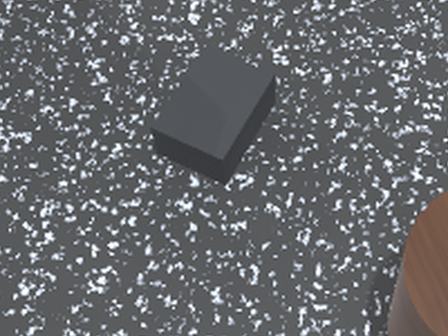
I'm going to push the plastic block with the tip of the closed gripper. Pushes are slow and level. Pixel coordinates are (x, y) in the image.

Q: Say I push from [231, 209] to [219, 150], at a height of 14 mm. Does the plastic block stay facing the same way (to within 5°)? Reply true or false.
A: true
